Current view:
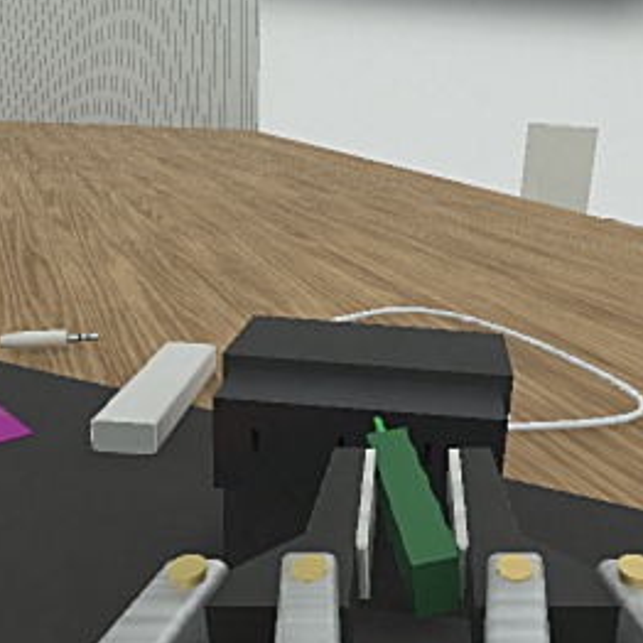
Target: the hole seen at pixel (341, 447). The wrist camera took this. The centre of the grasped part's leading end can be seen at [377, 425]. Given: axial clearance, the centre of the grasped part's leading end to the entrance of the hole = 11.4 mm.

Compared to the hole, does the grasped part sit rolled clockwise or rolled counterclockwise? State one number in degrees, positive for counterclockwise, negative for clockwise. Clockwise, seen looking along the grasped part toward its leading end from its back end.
8
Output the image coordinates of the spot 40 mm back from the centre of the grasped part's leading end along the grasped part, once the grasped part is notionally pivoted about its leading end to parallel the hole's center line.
[353, 549]
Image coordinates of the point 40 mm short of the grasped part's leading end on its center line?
[429, 566]
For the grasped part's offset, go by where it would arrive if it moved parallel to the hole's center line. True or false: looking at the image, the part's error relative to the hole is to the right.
True
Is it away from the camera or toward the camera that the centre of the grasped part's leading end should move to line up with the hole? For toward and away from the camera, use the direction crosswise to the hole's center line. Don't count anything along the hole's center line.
Away
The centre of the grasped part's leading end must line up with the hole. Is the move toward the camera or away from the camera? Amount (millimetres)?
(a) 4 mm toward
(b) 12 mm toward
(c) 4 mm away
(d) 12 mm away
d
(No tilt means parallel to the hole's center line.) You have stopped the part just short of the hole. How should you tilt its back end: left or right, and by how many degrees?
Left, 16°
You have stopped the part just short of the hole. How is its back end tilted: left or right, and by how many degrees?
Right, 16°
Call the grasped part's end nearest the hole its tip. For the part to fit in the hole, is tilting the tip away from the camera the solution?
Yes
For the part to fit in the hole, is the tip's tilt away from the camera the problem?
No
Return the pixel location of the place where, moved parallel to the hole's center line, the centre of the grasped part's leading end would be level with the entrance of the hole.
[381, 401]
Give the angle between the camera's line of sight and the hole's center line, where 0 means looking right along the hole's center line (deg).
28 deg
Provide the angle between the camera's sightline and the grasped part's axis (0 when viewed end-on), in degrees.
32 deg
